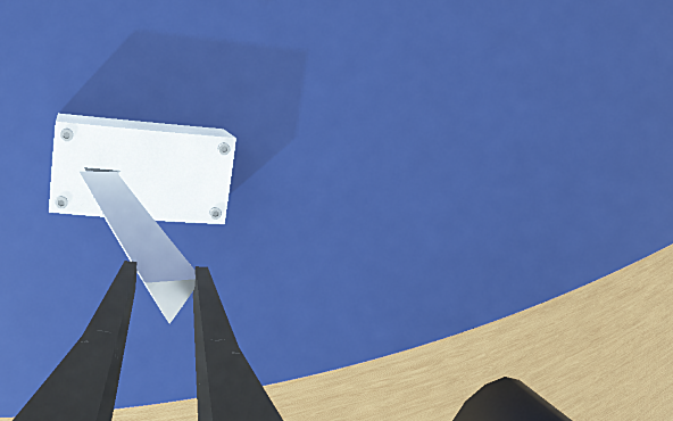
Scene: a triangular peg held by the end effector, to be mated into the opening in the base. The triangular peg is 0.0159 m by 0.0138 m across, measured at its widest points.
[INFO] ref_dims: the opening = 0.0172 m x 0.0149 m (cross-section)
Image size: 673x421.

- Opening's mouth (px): (101, 179)
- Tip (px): (97, 182)
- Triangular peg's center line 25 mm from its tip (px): (111, 203)
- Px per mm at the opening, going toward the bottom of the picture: 2.1
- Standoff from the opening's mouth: 26.4 mm
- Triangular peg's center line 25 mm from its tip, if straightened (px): (99, 199)
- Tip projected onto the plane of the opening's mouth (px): (95, 166)
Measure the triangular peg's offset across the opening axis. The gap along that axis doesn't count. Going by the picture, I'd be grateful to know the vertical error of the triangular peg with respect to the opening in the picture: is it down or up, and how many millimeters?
Up, 5.9 mm
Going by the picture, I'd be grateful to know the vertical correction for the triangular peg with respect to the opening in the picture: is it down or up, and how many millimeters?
Down, 5.9 mm
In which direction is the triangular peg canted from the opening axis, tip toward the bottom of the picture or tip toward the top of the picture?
Up
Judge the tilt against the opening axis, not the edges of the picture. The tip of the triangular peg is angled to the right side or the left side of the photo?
It is angled to the left side.
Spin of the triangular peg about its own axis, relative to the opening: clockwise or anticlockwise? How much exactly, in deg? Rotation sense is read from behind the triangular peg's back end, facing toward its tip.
2 degrees anticlockwise
